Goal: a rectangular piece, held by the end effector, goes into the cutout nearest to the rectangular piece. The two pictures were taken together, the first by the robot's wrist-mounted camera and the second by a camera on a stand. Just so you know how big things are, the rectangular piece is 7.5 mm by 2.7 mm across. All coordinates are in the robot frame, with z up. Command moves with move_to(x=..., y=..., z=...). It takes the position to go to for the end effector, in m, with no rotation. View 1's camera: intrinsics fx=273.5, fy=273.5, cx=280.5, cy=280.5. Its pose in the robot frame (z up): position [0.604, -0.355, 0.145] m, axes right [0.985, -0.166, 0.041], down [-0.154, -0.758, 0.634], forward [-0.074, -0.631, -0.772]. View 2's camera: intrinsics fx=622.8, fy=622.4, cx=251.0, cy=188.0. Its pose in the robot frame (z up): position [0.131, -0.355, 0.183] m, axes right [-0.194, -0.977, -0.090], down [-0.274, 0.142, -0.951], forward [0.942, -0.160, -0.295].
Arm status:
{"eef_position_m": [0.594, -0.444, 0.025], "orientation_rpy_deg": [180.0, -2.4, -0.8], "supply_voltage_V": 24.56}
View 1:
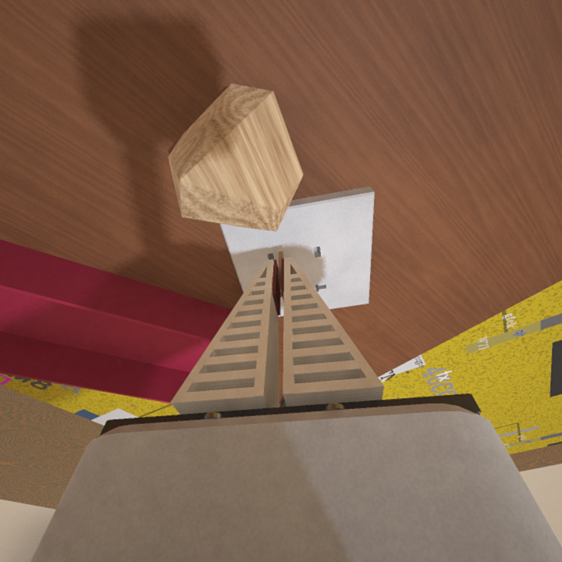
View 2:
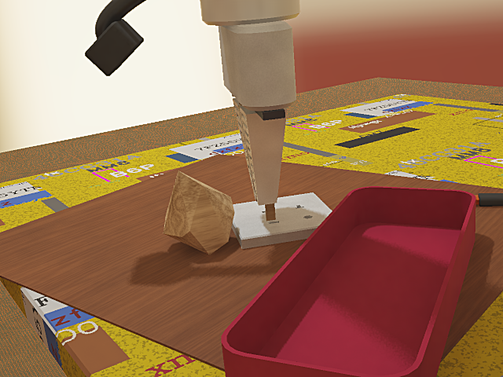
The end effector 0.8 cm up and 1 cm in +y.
move_to(x=0.594, y=-0.434, z=0.033)
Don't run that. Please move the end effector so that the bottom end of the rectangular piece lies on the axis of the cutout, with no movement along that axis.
move_to(x=0.588, y=-0.445, z=0.025)
